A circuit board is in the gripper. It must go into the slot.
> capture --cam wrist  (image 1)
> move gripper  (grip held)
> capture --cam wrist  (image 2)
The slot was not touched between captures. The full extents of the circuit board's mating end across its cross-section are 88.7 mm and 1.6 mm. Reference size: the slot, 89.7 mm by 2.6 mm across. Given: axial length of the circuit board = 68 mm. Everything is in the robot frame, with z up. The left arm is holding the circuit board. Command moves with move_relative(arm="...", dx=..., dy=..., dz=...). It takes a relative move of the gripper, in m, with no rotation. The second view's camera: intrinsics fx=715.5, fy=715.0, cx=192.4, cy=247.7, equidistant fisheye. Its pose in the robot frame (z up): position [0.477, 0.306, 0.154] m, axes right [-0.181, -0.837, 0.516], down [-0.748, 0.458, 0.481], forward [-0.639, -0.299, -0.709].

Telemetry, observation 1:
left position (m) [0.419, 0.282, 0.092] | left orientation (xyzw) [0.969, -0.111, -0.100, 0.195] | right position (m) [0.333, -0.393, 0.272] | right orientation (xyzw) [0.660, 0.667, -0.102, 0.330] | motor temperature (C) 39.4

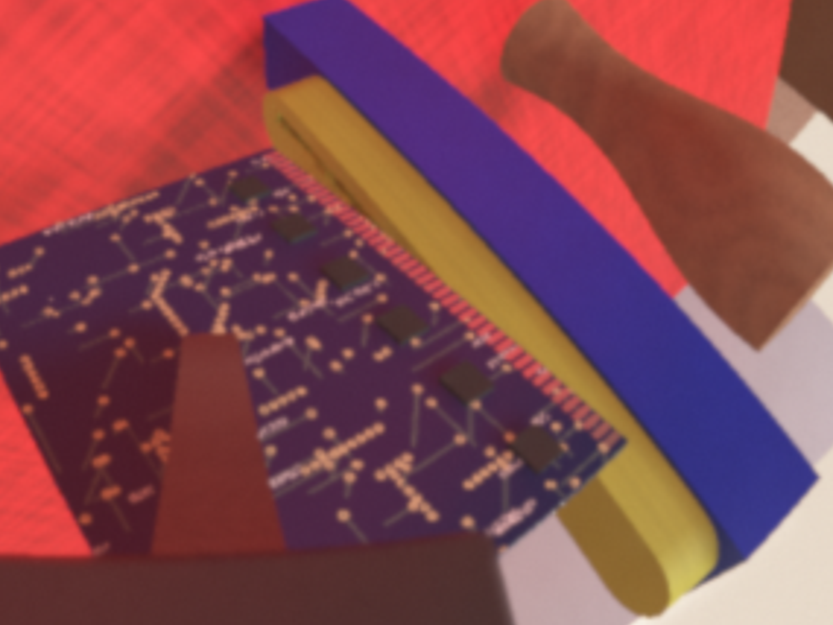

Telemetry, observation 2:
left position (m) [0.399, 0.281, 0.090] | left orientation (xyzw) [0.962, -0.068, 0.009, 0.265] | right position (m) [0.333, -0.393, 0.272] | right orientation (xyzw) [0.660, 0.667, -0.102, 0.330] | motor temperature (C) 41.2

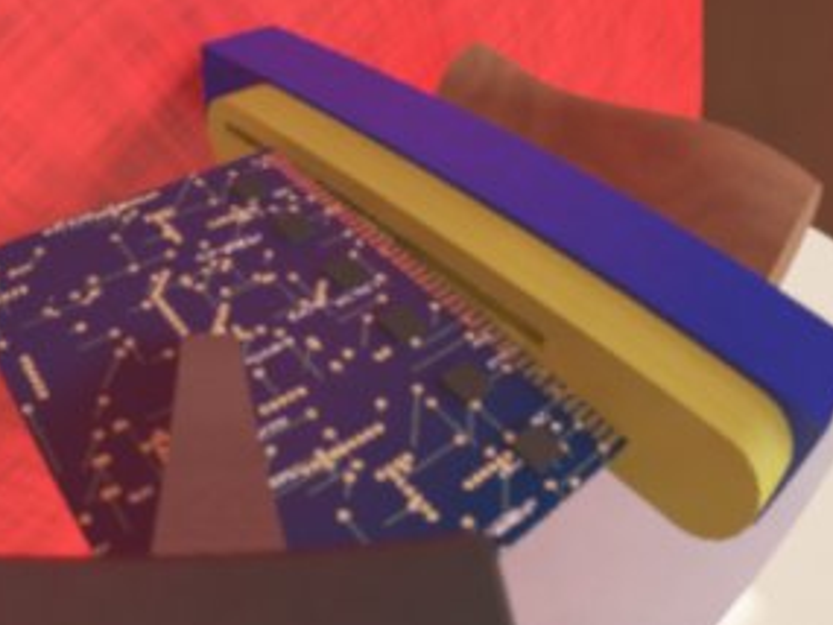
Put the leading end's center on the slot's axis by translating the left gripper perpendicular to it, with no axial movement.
move_relative(arm="left", dx=-0.001, dy=0.000, dz=-0.021)
